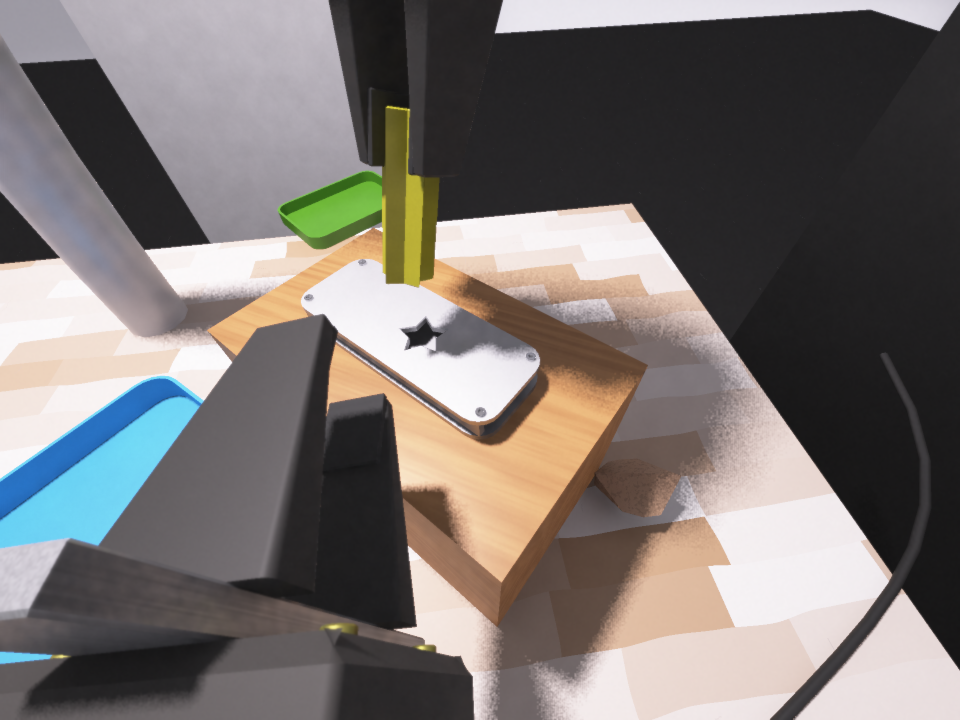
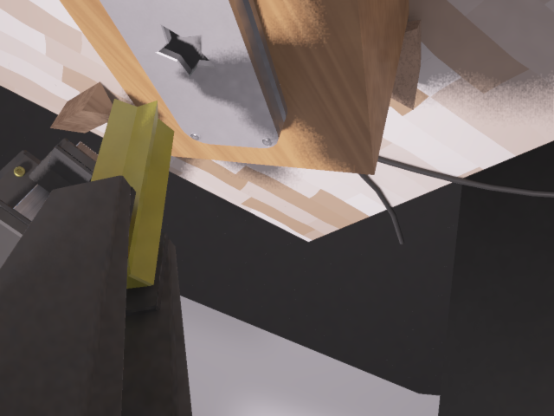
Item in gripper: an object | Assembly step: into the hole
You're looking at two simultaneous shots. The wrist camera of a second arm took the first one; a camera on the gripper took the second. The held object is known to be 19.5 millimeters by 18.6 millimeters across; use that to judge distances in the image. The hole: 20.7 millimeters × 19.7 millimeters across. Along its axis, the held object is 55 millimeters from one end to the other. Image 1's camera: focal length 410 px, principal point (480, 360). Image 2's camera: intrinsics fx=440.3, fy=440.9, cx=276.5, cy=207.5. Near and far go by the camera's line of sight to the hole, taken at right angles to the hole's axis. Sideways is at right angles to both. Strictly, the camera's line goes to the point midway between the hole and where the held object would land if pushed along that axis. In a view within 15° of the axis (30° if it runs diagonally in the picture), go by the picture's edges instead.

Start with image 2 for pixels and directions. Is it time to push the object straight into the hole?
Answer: Not yet. Tilt the object's tail end 10° left and 20° farther from the camera, pivoting on its tip. Move the object 2.1 mm right. Then slide it straight in.
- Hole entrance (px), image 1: (422, 334)
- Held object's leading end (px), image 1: (406, 279)
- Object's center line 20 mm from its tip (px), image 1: (407, 224)
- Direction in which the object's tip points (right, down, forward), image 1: [-0.11, 0.86, 0.49]
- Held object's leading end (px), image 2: (140, 121)
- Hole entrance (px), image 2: (185, 52)
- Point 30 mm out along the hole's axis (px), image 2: (148, 121)
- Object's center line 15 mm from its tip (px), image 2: (133, 155)
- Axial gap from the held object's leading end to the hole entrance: 31.2 mm
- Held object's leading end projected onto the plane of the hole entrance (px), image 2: (179, 49)
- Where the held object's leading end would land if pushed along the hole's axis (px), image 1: (417, 335)
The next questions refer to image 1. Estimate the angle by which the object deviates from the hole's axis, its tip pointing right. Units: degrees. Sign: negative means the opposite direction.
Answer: -12
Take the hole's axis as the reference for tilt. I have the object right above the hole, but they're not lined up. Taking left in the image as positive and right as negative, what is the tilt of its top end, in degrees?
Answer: -12°
